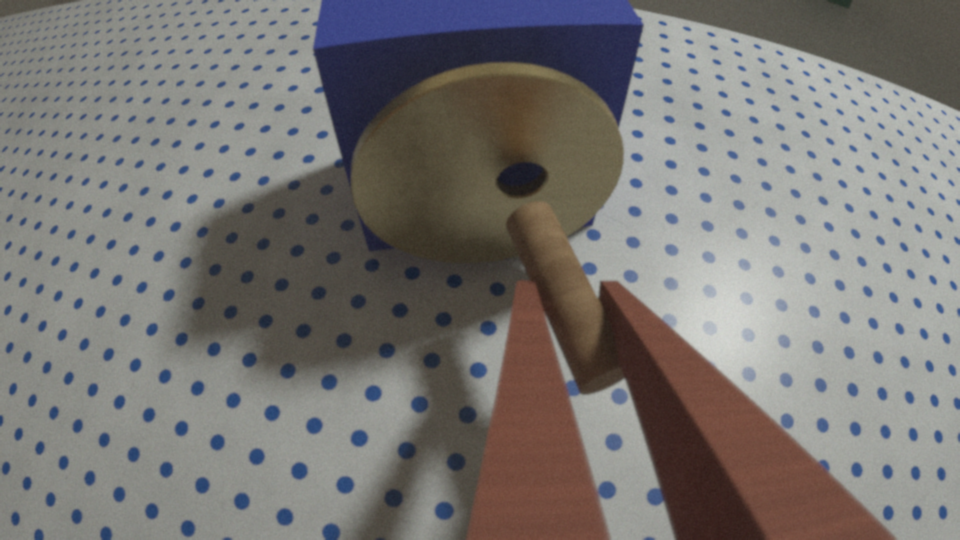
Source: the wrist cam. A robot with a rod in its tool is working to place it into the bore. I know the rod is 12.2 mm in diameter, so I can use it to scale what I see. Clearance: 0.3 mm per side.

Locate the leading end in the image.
(528, 218)

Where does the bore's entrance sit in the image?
(522, 181)

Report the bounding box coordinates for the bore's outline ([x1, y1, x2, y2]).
[497, 163, 546, 197]

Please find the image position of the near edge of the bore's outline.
(517, 164)

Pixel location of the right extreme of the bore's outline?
(546, 174)

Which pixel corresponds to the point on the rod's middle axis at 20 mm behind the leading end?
(560, 283)

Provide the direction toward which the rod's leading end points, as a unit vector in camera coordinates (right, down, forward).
[-0.31, -0.79, 0.52]

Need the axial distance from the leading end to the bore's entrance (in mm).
9.4

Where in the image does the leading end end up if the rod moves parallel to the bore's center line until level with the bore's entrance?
(521, 190)

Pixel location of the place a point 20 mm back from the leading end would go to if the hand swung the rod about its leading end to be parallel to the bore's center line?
(545, 287)

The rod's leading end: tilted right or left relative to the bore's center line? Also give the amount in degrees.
10° left

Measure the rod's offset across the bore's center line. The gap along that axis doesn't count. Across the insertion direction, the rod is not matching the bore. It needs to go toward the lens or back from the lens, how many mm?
Toward the lens, 3.5 mm.

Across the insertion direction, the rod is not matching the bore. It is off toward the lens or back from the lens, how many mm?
Back from the lens, 3.5 mm.
